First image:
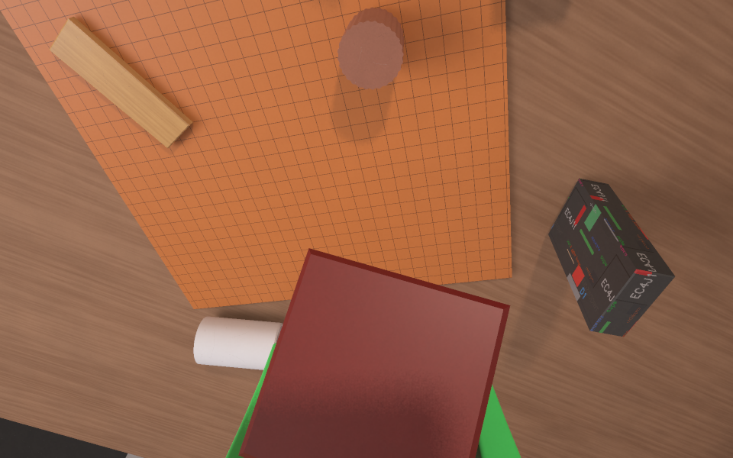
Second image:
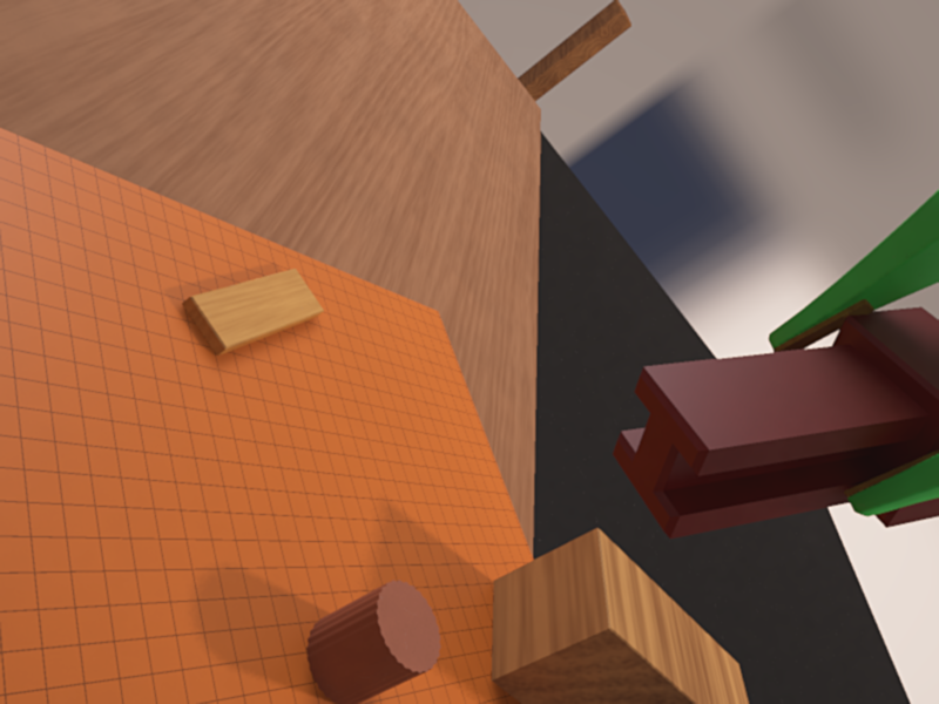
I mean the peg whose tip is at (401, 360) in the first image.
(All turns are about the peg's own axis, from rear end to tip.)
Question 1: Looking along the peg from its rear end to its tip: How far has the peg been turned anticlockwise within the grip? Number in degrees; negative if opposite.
-18
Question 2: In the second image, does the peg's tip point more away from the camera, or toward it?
Toward
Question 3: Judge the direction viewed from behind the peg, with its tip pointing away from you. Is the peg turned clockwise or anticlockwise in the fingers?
Clockwise
